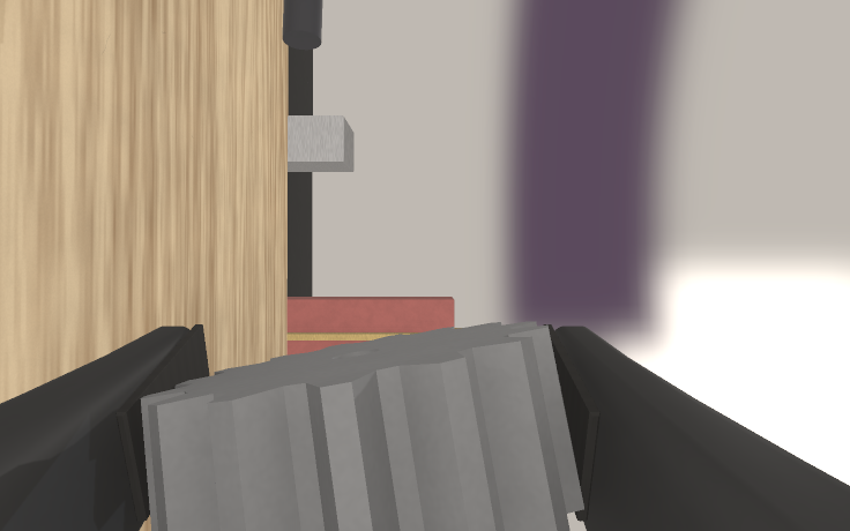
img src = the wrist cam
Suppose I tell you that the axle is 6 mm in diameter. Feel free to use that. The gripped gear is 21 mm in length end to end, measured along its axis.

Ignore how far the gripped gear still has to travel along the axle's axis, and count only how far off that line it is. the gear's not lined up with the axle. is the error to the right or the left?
to the right
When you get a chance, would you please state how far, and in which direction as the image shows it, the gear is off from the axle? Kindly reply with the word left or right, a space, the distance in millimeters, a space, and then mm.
right 8.9 mm
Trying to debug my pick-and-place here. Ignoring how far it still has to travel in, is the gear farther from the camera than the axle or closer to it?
Closer
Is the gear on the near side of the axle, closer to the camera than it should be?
Yes
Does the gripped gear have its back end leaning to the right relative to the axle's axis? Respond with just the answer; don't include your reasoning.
Yes
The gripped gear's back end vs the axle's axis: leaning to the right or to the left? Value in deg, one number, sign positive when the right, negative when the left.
+9
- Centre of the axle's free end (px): (301, 40)
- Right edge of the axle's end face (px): (321, 42)
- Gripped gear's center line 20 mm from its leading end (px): (378, 506)
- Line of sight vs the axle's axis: 62 degrees
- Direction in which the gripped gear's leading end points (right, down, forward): [-0.16, -0.98, 0.14]
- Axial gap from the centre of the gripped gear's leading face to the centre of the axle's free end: 47.2 mm
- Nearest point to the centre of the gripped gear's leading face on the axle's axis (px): (290, 352)
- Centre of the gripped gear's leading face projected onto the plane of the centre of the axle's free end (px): (361, 34)
